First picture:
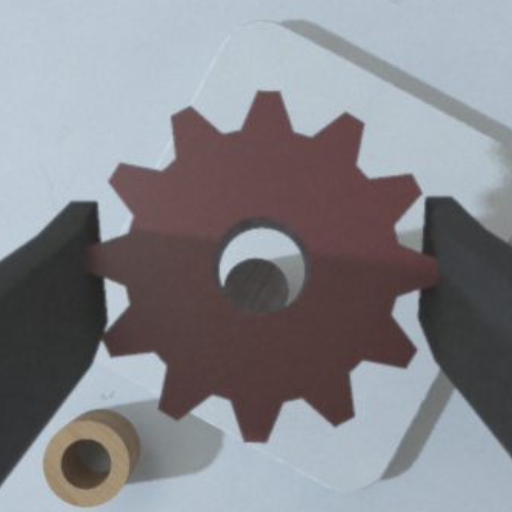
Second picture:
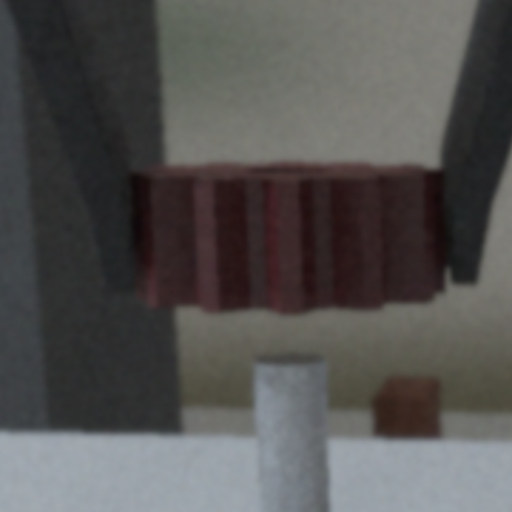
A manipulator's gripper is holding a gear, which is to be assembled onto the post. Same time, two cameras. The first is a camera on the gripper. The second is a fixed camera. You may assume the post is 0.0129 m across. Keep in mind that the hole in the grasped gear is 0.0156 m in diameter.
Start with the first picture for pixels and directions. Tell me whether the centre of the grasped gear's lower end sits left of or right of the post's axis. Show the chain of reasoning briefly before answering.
Leading end at (262, 270), post at (255, 290)
Gap along the axis ≈ 11.0 mm
Pushed straight on, it lands at (262, 271)
Its miss has a component of 6.7 px right
Scale that way ≈ 5.1 px/mm
Offset = 6.7 / 5.1 = 1.3 mm
So: right
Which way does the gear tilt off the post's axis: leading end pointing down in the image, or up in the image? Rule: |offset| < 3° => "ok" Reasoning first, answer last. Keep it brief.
Leading end at (262, 270)
20 mm back along its center line: (262, 265)
If it were straight, that would be at (261, 270)
The difference has a component of 4.6 px up in the image
At about 6.22 px/mm, that's 4.6 / 6.22 = 0.7 mm
Its rear end leans asin(0.7 / 20) = 2° that way, so its leading end points down in the image
So: ok
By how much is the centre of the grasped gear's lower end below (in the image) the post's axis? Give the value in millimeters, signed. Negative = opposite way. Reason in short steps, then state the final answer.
Leading end at (262, 270), post at (255, 290)
Gap along the axis ≈ 11.0 mm
Pushed straight on, it lands at (262, 271)
Its miss has a component of 19.7 px up in the image
Scale that way ≈ 5.1 px/mm
Offset = 19.7 / 5.1 = 3.9 mm
So: -3.9
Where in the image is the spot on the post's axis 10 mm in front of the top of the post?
(255, 291)
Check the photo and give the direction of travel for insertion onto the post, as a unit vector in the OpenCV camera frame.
[0.01, 0.01, 1.00]
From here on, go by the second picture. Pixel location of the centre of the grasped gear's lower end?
(293, 295)
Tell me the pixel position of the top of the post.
(289, 359)
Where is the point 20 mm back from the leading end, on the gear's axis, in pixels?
(289, 182)
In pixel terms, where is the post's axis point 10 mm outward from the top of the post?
(287, 304)
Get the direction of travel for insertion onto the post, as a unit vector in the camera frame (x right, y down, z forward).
[0.00, 0.95, 0.32]
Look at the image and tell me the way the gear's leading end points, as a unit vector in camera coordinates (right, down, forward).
[0.00, 0.96, 0.28]
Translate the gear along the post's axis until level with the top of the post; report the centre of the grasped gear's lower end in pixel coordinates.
(295, 355)
